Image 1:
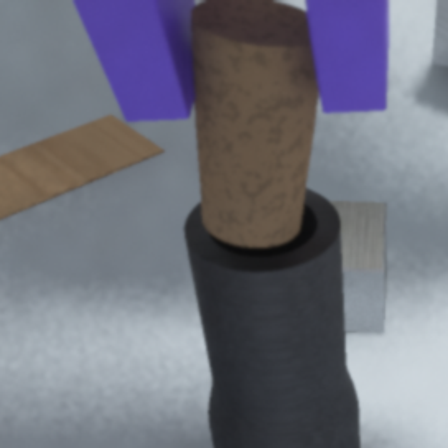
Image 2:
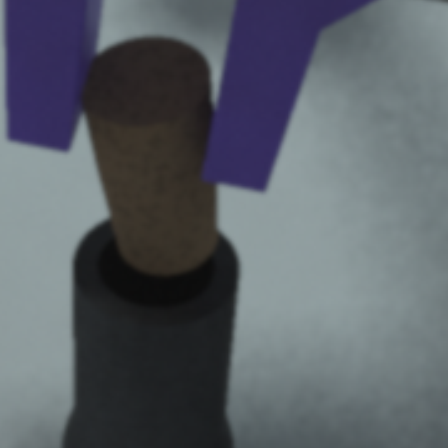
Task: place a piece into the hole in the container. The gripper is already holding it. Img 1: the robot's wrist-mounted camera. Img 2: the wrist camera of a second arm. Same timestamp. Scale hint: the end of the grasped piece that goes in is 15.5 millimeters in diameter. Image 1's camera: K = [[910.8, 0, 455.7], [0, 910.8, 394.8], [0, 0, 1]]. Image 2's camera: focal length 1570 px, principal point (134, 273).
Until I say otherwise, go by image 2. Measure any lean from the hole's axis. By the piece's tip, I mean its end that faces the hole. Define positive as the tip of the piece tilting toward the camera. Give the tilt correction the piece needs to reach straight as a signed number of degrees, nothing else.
4
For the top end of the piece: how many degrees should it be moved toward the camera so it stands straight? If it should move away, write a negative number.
-4°
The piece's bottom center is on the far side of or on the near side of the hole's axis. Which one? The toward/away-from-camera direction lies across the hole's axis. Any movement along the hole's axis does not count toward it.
far side
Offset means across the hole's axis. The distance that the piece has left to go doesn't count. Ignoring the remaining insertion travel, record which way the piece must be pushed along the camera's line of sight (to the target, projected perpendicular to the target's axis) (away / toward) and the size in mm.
Toward, 2.9 mm
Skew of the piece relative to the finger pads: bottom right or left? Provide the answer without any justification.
right
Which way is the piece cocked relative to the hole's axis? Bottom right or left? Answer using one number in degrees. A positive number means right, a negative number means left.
8
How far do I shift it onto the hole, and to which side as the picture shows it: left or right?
1.4 mm to the left
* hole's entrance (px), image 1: (263, 224)
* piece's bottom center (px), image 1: (251, 221)
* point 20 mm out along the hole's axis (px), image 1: (248, 98)
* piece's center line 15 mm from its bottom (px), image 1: (255, 122)
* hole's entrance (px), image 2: (156, 265)
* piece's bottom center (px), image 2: (168, 236)
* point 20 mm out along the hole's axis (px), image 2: (161, 152)
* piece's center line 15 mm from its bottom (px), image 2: (156, 158)
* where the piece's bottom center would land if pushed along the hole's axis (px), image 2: (167, 250)
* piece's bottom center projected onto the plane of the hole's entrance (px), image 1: (253, 236)
